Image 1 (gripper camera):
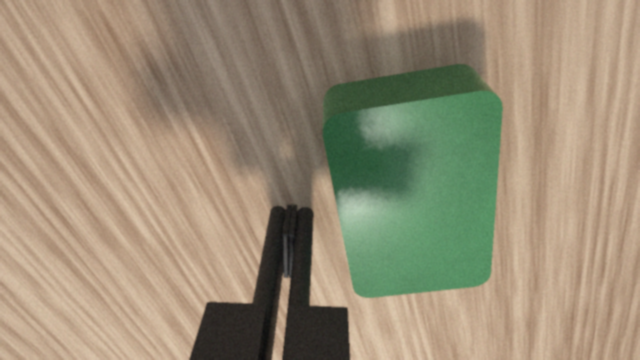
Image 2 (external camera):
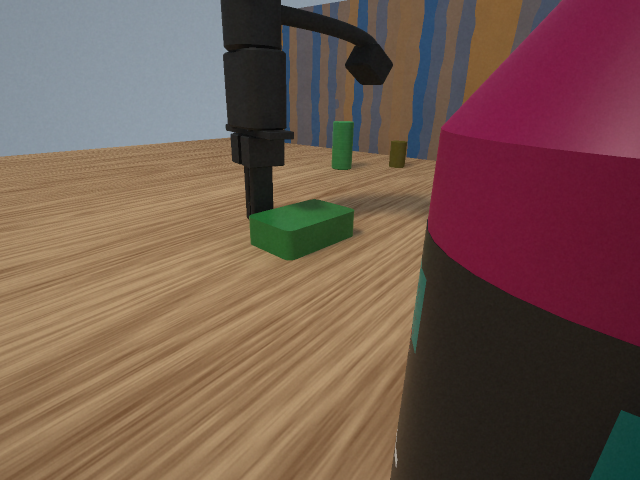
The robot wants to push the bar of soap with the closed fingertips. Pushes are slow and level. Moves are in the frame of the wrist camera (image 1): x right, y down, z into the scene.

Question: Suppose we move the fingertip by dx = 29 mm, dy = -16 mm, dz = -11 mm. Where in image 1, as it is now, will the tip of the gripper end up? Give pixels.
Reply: [366, 188]

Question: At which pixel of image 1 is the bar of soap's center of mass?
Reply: [410, 192]

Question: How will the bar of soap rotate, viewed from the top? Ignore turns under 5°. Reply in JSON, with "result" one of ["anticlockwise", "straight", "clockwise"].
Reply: {"result": "clockwise"}

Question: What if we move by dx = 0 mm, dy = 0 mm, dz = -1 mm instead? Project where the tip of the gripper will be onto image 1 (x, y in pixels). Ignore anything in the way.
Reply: [292, 225]

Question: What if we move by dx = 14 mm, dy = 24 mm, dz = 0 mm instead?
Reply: [325, 283]
